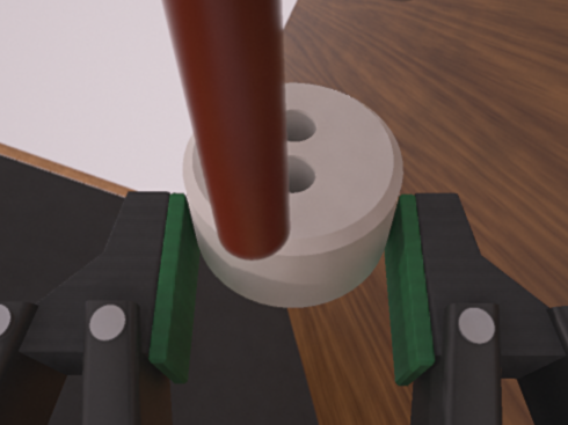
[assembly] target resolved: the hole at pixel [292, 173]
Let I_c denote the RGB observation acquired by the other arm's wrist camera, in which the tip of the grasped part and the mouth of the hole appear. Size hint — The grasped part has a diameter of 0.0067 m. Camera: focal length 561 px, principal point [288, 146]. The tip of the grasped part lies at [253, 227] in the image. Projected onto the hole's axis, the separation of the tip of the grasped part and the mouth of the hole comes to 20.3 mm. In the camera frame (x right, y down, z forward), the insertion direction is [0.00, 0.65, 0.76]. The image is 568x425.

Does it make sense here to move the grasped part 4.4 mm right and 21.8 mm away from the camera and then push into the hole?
Yes. It's already straight, so go ahead.
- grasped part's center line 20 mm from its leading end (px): [232, 67]
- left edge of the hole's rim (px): [268, 174]
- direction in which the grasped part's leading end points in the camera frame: [0.02, 0.63, 0.78]
